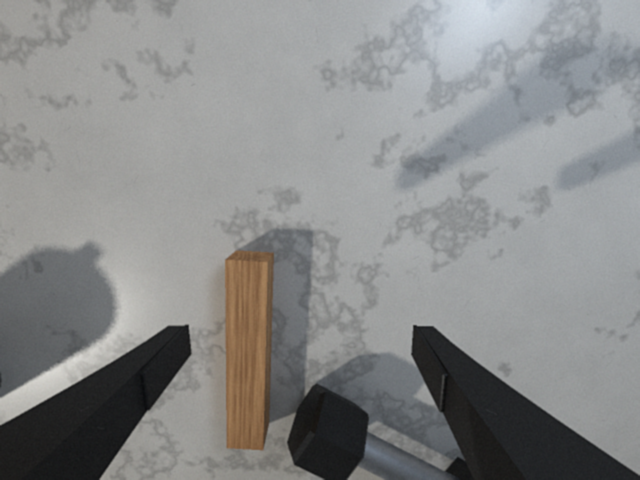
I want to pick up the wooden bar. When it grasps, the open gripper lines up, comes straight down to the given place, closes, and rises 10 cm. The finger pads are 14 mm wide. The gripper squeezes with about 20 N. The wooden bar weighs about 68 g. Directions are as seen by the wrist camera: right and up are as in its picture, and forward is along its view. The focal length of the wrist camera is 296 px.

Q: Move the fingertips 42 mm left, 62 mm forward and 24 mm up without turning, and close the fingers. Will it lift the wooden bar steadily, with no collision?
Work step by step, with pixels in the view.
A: Open fingertips: [167, 270] and [316, 270]
Their height above the table: 33 mm
Way in: clear.
Between the pads: nothing. They close 7 mm short of it.
Answer: No.
